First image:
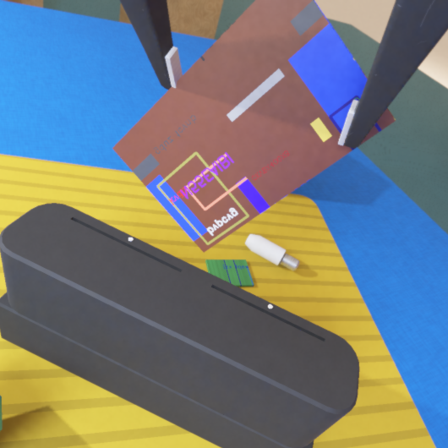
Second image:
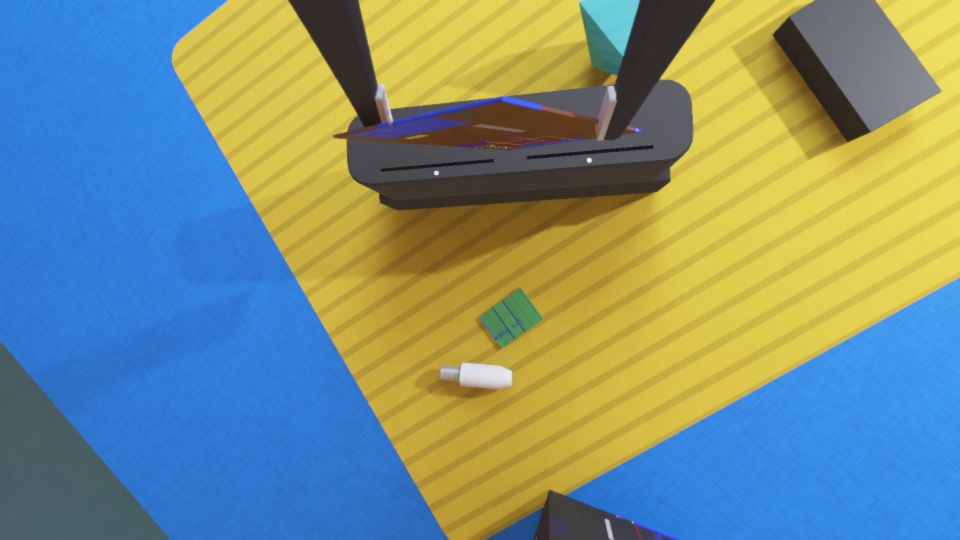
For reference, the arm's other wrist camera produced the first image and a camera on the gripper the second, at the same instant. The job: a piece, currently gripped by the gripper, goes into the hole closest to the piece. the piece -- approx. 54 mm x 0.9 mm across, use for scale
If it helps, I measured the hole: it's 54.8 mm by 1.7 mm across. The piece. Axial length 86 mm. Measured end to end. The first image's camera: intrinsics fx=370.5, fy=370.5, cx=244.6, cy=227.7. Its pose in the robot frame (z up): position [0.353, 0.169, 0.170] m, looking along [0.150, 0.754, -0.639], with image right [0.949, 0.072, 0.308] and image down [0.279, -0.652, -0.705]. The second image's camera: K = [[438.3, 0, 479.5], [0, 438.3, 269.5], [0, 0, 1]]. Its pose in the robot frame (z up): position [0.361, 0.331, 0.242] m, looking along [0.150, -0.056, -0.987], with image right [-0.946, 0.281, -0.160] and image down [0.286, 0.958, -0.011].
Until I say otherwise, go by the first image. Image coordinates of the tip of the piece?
(159, 202)
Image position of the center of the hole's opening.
(126, 244)
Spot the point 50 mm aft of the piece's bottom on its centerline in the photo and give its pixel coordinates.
(254, 123)
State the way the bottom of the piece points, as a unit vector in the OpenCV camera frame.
[-0.74, 0.50, 0.44]
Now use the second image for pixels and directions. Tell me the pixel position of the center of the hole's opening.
(588, 152)
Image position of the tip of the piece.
(568, 140)
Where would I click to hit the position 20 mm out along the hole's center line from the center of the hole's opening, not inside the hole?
(592, 138)
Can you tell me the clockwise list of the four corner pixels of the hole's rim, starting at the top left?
(528, 155), (651, 145), (652, 148), (528, 159)
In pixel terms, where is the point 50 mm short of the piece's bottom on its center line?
(493, 131)
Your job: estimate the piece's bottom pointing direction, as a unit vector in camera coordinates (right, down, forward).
[0.59, -0.18, 0.78]
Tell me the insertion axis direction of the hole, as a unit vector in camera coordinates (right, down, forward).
[0.16, 0.01, 0.99]
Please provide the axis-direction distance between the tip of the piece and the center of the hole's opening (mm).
28.8 mm
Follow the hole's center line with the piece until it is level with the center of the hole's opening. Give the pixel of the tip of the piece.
(565, 160)
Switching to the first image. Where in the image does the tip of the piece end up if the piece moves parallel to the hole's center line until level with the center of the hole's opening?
(149, 250)
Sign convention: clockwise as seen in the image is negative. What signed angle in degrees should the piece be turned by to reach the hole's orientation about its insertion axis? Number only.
3
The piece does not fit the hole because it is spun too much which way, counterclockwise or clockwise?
clockwise
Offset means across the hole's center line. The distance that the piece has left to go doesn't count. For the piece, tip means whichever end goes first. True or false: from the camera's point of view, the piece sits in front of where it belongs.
True
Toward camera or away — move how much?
1.4 mm away from the camera.
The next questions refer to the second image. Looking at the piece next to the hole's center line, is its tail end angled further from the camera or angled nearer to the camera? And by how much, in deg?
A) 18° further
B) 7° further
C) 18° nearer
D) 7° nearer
C
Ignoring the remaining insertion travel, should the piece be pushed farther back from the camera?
Yes.
